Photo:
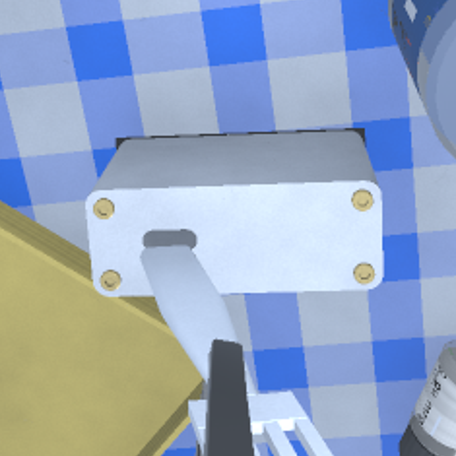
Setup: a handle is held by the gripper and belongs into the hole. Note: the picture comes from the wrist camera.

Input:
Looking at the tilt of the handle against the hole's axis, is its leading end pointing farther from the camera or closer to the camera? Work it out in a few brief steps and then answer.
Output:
Leading end at (164, 251)
50 mm back along its center line: (193, 309)
If it were straight, that would be at (137, 338)
The difference has a component of 40.1 px closer to the camera
At about 3.96 px/mm, that's 40.1 / 3.96 = 10.1 mm
Its rear end leans asin(10.1 / 50) = 12° that way, so its leading end points farther from the camera
Answer: Farther
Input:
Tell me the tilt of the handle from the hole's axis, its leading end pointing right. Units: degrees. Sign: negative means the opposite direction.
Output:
-12
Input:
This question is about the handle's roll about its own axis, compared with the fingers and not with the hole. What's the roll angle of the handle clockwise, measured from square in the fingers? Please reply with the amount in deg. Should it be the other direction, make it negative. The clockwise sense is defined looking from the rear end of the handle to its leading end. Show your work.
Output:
Across its leading end, its midline runs from (149, 252) to (180, 250)
Square in the fingers, that would run from (149, 250) to (180, 253)
So it's rolled about 9° counterclockwise
Answer: -9
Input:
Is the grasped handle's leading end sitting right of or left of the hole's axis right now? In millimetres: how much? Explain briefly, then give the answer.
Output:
Leading end at (164, 251), hole at (169, 240)
Gap along the axis ≈ 5.2 mm
Pushed straight in, it lands at (167, 244)
Its miss has a component of 1.3 px left
Scale that way ≈ 3.43 px/mm
Offset = 1.3 / 3.43 = 0.4 mm
Answer: 0.4 mm left
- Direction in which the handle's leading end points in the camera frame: [-0.20, -0.08, 0.98]
